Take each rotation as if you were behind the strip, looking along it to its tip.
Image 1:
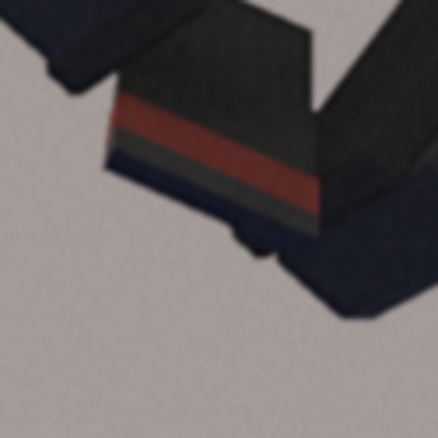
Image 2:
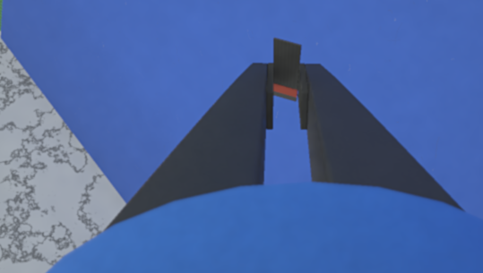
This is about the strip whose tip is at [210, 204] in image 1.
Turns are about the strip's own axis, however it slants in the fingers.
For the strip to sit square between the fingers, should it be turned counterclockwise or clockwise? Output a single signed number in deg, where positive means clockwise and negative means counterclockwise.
-17
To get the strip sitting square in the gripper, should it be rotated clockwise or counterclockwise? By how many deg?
counterclockwise, 17 deg
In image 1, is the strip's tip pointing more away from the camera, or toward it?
toward
